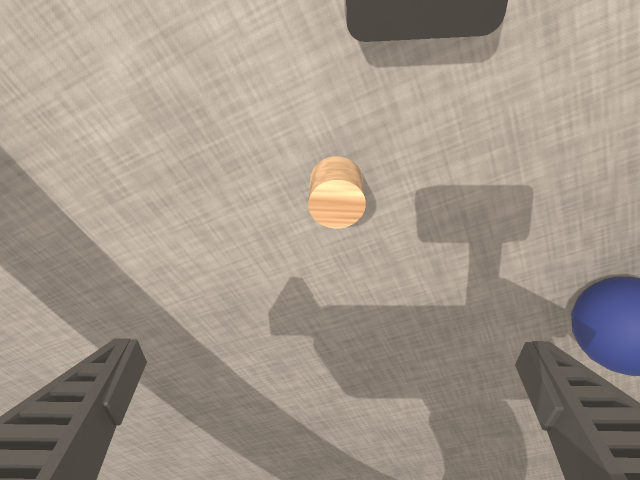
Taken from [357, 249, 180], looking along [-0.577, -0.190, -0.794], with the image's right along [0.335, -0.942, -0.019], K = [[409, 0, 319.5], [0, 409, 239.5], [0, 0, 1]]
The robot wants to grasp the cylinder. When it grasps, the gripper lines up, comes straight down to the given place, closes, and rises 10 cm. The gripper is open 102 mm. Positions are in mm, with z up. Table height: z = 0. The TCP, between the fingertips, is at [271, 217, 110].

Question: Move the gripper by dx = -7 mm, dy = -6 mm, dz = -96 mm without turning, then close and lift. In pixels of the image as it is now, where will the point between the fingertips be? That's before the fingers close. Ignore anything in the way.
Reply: [336, 195]

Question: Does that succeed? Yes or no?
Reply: Yes

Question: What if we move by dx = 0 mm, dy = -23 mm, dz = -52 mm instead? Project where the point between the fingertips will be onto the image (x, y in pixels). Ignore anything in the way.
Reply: [385, 253]

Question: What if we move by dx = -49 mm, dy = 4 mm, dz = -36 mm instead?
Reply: [277, 347]

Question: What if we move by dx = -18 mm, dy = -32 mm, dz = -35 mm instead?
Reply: [392, 322]

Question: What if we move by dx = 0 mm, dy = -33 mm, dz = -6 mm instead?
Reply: [431, 359]

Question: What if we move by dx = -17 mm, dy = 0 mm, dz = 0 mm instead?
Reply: [308, 385]

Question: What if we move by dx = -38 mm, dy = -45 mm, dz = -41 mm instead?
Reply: [397, 348]

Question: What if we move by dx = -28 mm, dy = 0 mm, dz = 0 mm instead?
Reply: [298, 403]

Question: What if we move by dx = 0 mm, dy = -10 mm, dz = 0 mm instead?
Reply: [361, 359]
